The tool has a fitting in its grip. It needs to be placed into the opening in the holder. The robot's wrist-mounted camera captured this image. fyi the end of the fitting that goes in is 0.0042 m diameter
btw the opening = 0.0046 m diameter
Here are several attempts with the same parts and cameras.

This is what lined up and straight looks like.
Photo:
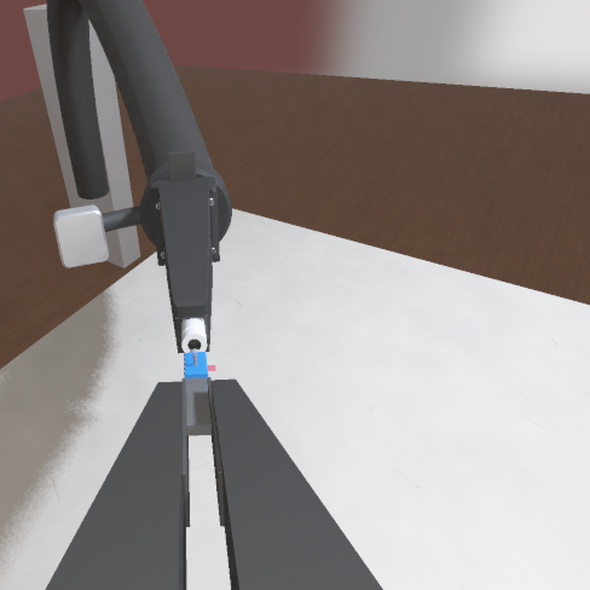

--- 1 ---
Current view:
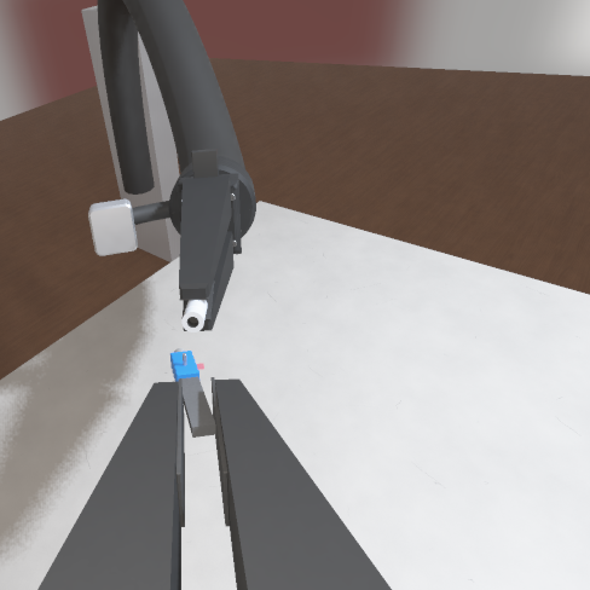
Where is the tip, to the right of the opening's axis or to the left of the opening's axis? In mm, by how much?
2 mm left

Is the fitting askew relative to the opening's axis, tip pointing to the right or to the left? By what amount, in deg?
14.8 degrees left

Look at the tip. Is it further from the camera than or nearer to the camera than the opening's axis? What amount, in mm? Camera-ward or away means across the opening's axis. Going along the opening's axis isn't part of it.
0 mm

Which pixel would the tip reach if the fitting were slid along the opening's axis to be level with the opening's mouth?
[189, 320]
